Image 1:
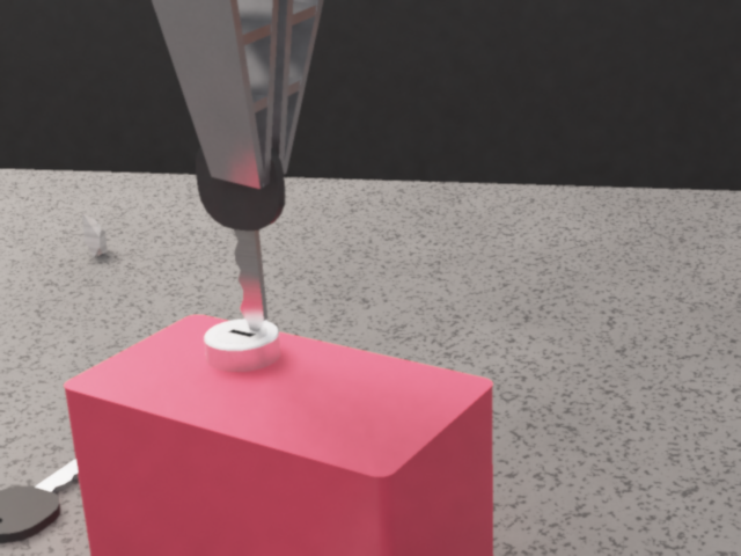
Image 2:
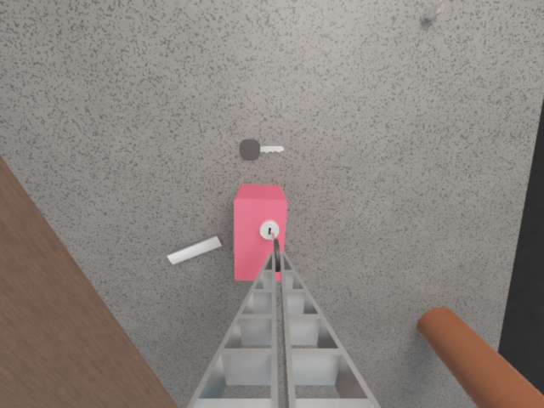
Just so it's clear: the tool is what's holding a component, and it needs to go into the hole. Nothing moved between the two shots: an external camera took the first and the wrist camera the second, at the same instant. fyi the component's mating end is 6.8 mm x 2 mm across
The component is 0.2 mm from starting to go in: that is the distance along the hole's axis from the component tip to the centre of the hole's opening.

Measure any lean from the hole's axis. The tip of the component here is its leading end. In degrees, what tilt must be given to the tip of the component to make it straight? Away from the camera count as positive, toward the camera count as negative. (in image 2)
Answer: -2°
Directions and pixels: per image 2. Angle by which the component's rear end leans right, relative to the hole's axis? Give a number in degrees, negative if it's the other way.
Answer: 1
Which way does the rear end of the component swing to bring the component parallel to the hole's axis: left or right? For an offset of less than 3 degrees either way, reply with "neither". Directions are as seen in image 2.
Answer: neither
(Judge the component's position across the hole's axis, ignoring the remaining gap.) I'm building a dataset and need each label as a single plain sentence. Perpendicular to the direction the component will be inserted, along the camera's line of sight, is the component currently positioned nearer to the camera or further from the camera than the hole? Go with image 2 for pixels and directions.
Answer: It is positioned further from the camera.
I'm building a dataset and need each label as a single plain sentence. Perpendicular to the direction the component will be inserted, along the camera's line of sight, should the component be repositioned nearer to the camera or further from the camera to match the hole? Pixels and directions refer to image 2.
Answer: It should be repositioned nearer to the camera.
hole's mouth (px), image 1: [241, 333]
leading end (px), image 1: [255, 329]
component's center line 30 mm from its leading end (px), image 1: [243, 212]
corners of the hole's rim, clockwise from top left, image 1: [226, 332], [233, 328], [256, 334], [250, 337]
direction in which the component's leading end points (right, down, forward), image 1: [0.06, 0.94, 0.33]
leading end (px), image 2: [272, 233]
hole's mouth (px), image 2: [269, 231]
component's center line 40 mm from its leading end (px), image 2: [277, 256]
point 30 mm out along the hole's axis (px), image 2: [271, 248]
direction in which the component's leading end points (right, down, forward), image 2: [-0.08, -0.29, 0.95]
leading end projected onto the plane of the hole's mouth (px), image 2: [272, 233]
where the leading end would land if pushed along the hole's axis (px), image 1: [255, 330]
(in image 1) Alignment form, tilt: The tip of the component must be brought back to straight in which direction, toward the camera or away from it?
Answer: The tip must be brought back 2° away from the camera.
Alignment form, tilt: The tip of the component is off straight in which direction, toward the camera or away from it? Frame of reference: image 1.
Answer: The tip is off straight by 2° toward the camera.
